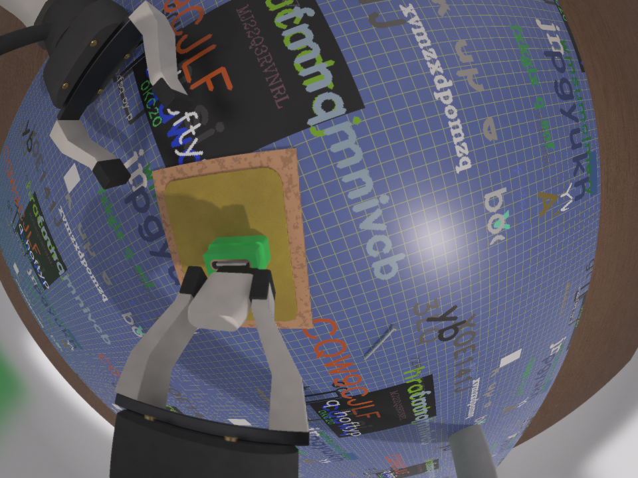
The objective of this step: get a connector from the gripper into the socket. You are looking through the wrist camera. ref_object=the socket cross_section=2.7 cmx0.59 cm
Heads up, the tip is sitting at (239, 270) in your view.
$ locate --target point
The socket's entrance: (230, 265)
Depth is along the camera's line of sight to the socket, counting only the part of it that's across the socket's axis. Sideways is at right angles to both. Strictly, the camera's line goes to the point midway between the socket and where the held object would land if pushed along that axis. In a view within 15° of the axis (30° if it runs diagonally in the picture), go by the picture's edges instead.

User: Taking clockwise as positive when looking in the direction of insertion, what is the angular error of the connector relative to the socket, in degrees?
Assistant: 5°

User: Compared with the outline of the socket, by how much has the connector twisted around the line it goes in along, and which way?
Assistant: Clockwise, 5°.

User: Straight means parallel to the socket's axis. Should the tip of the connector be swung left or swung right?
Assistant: It should be swung right.

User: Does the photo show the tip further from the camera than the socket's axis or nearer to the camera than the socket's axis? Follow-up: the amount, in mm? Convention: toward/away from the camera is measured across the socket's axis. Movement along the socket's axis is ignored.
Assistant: nearer, 6.5 mm

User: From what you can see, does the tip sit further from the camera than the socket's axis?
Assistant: no
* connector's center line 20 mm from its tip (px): (229, 288)
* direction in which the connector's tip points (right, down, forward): [-0.01, -0.38, 0.93]
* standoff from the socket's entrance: 8.3 mm
